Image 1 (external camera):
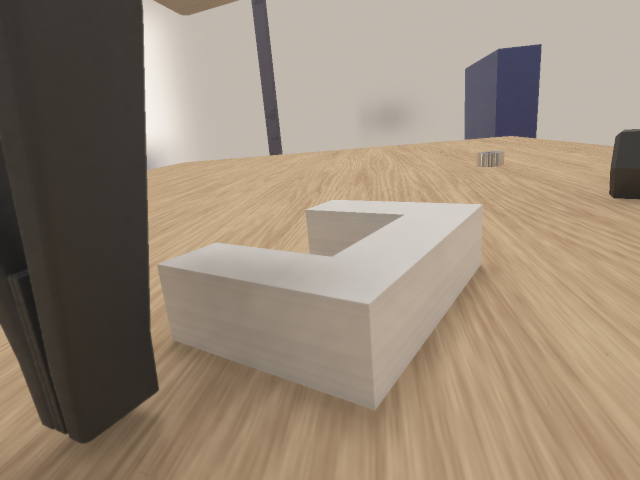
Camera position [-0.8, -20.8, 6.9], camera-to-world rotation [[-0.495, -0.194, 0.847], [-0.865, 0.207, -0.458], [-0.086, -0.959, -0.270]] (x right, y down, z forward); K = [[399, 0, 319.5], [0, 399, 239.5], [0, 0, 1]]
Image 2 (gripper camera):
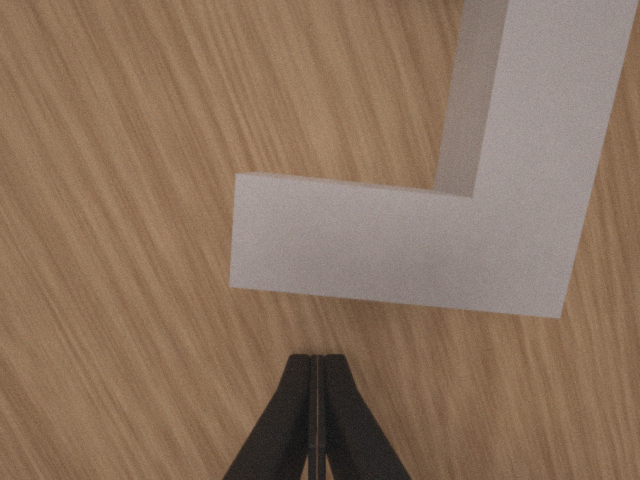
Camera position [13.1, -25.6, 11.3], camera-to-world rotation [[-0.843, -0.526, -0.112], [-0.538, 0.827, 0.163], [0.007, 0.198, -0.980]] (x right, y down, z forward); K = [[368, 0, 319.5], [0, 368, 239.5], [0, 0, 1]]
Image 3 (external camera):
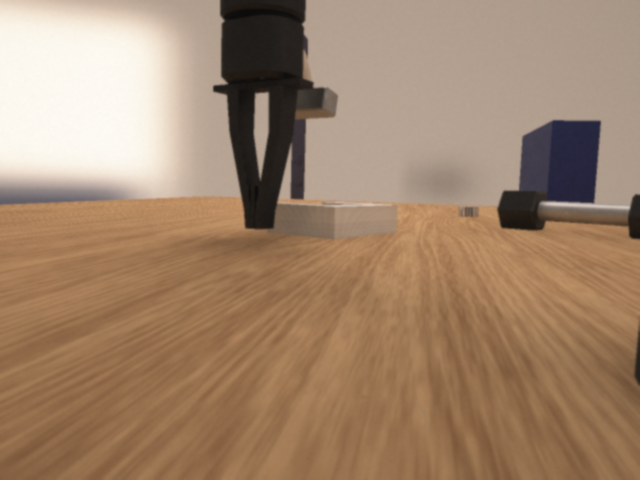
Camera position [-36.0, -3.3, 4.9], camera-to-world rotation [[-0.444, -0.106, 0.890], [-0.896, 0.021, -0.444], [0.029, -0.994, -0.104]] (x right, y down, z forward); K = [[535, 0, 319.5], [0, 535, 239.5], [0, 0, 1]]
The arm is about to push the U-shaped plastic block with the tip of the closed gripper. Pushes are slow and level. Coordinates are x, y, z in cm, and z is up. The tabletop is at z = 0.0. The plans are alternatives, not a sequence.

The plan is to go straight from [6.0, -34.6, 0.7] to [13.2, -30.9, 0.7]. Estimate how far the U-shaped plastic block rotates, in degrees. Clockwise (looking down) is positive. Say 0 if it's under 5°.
-30

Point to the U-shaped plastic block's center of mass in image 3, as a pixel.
[340, 218]

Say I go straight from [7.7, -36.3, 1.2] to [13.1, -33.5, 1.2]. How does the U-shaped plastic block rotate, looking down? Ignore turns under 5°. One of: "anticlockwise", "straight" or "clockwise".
anticlockwise

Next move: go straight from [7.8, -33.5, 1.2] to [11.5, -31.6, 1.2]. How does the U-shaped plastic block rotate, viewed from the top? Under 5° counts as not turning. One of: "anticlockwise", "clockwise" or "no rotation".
anticlockwise
